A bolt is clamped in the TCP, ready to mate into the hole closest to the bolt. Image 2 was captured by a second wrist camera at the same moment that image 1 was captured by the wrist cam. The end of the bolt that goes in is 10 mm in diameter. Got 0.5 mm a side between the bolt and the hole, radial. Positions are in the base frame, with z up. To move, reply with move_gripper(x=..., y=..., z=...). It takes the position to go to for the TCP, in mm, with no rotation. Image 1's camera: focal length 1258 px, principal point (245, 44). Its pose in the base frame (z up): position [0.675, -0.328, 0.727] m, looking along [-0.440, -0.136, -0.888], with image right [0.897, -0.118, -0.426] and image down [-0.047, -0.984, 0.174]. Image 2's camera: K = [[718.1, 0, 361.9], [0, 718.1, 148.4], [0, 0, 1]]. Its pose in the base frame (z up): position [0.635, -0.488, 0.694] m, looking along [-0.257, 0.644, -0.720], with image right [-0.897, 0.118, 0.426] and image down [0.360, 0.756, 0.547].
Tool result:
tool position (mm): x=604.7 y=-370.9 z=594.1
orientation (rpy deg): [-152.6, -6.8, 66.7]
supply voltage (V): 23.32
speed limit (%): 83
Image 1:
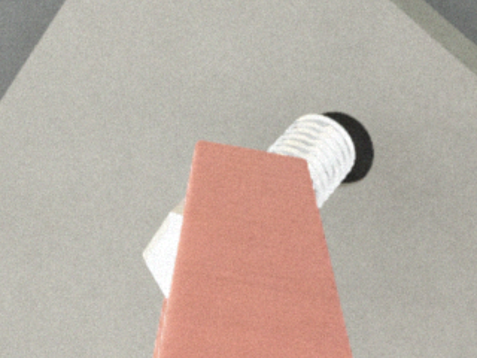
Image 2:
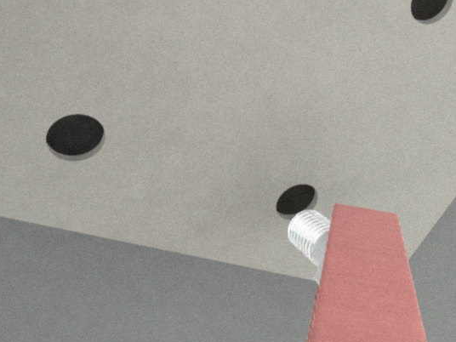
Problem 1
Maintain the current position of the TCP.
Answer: move_gripper(x=604.7, y=-370.9, z=594.1)

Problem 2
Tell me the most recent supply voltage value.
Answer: 23.32 V
